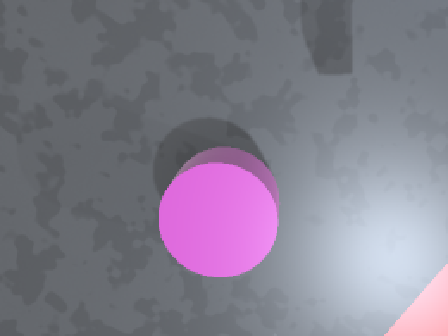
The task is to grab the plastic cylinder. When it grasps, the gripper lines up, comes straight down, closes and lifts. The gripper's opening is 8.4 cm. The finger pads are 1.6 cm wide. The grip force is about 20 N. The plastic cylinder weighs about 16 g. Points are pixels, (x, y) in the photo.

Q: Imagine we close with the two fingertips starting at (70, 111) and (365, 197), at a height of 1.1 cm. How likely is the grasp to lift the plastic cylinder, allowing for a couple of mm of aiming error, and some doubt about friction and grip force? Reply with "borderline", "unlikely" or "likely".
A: borderline
